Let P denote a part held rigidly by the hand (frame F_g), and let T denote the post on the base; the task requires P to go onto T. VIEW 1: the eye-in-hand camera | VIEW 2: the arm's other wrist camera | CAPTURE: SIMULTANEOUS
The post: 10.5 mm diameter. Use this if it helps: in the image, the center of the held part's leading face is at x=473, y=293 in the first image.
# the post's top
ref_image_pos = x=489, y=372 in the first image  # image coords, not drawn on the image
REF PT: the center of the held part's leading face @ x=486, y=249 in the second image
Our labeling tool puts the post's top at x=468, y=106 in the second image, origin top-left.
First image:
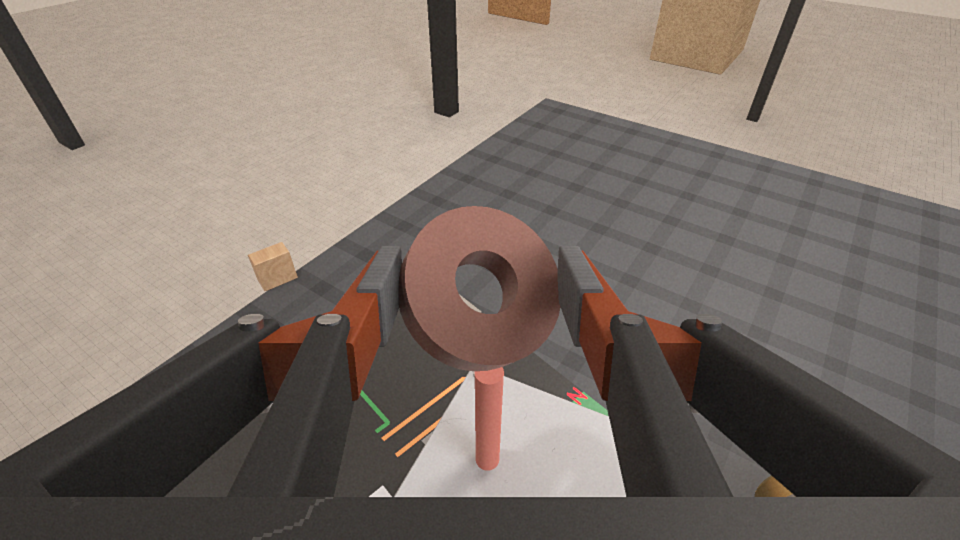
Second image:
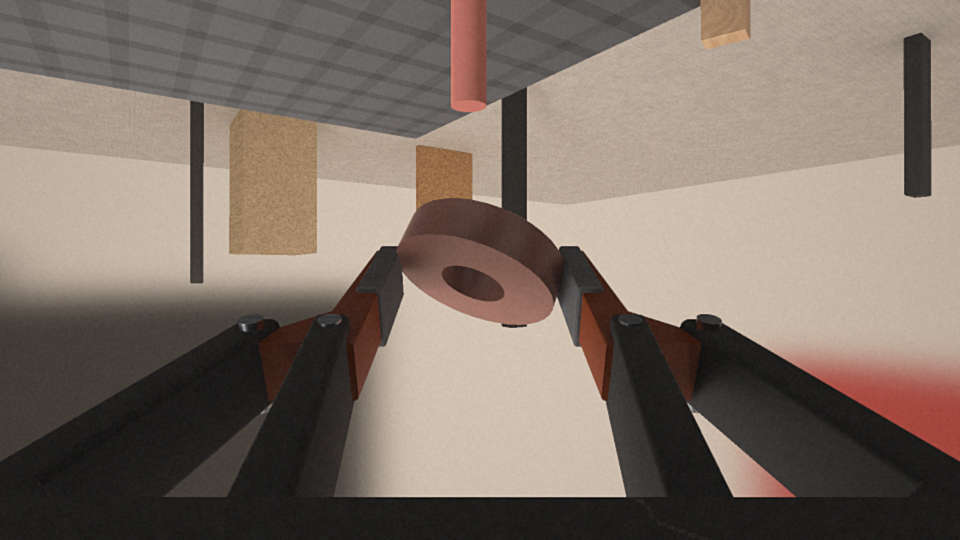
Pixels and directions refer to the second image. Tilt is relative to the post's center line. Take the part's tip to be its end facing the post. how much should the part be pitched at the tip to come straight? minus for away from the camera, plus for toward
+28°
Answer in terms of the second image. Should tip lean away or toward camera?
toward
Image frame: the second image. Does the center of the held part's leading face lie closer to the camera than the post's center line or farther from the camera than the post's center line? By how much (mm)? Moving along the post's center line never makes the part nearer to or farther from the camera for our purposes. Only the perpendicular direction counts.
3 mm closer
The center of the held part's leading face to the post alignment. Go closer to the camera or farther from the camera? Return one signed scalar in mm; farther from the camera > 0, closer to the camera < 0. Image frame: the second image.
3
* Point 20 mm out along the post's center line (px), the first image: x=489, y=335
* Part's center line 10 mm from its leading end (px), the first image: x=485, y=283
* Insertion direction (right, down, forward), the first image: [0.00, 0.74, 0.67]
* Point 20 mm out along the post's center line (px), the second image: x=468, y=174
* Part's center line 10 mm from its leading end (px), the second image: x=474, y=278
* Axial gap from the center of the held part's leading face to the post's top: 42 mm
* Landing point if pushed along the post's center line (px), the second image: x=486, y=103
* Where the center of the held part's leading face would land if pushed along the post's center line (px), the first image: x=474, y=378
